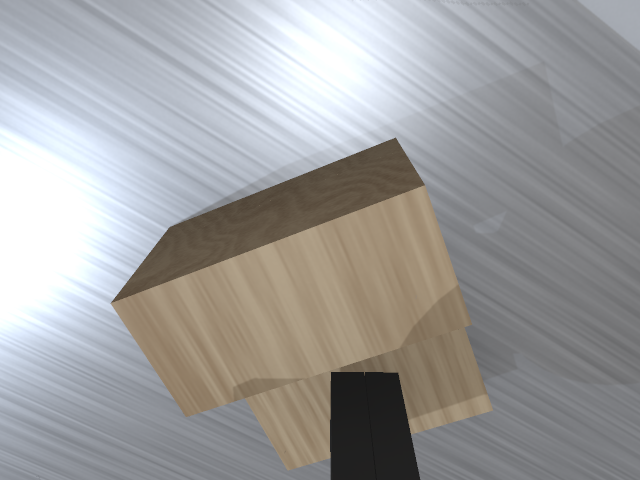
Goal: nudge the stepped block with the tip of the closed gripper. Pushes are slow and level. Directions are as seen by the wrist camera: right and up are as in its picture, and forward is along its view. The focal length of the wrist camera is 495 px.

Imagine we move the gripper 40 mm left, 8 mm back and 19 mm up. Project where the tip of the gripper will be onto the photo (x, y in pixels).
(198, 332)

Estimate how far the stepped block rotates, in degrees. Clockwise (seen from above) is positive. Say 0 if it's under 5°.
19

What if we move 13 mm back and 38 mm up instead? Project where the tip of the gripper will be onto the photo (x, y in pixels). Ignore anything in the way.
(367, 256)

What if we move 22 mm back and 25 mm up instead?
(371, 319)
